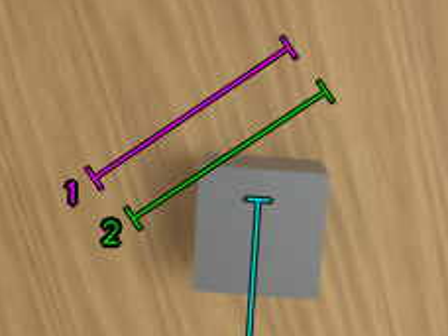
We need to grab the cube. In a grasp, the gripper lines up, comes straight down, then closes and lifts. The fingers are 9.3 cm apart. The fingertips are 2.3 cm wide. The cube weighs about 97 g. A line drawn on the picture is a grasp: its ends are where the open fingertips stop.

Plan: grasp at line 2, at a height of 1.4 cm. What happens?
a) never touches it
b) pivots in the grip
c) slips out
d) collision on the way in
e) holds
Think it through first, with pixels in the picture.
Open fingertips: [133, 218] and [325, 91]
Way in: clear.
The fingers overlap it by 3.4 cm from their tips.
They meet a corner or a slope.
That's too steep for friction to hold.
Answer: c
